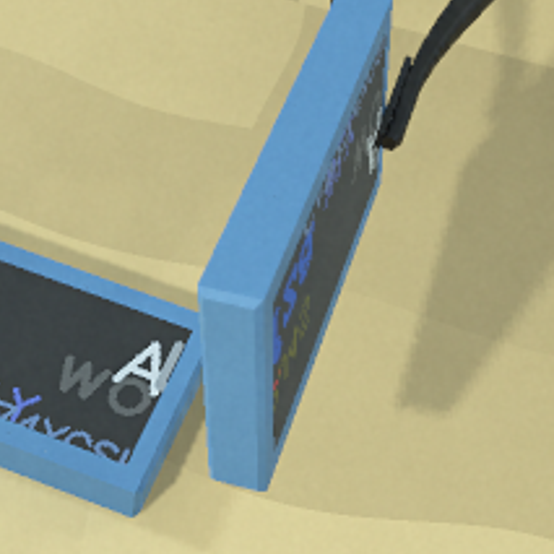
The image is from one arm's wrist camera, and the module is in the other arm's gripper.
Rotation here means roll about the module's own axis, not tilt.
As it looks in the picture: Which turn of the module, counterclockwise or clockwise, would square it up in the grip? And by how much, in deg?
9° clockwise
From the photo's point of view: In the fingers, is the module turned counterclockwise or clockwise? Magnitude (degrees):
9° counterclockwise
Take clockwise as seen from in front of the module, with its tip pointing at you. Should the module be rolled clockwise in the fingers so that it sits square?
Yes
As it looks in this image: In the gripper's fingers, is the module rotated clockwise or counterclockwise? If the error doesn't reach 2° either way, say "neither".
Counterclockwise
